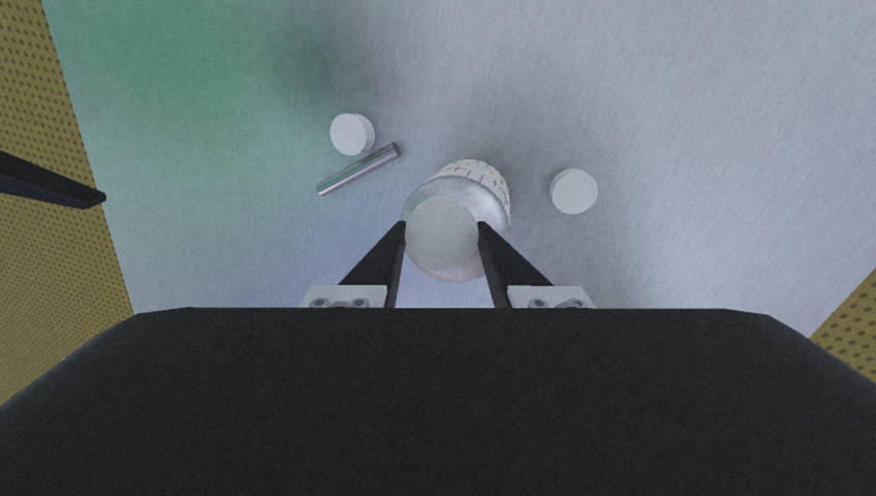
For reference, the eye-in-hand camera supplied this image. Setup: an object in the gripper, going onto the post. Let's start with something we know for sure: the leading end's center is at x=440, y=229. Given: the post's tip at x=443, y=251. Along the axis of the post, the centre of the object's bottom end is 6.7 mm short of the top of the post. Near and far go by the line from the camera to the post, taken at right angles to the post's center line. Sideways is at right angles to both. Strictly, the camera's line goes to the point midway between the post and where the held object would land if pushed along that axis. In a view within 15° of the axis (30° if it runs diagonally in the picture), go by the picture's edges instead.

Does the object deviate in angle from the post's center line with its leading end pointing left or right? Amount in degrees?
left, 7°
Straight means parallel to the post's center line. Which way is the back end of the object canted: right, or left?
It's canted right.
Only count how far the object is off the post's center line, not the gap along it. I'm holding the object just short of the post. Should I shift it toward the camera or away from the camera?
I should shift it away from the camera.
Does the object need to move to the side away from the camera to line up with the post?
Yes
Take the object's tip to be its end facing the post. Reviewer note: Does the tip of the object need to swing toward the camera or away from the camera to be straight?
The tip needs to swing 16° toward the camera.
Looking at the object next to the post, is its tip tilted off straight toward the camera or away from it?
Its tip is tilted off away from the camera.
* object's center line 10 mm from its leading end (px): x=441, y=233
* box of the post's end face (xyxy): [419, 227, 468, 273]
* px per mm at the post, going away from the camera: 2.0
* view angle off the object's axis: 9°
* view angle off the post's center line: 26°
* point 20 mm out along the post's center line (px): x=433, y=270
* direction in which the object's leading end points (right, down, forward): [-0.02, -0.21, 0.98]
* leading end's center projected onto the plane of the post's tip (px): x=443, y=224
